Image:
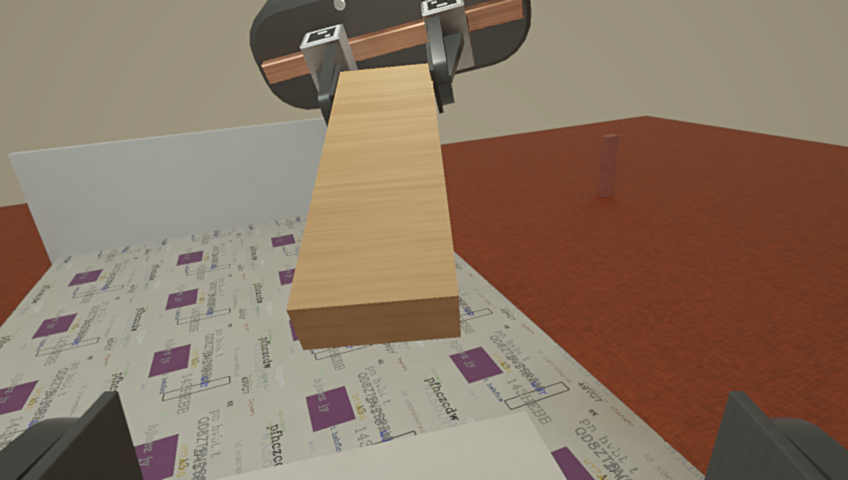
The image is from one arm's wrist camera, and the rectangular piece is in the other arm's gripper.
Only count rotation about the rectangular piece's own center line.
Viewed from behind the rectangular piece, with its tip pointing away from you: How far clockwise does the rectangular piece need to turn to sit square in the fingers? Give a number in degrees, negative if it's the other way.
9
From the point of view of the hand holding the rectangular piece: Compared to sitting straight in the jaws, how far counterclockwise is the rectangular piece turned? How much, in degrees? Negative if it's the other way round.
9
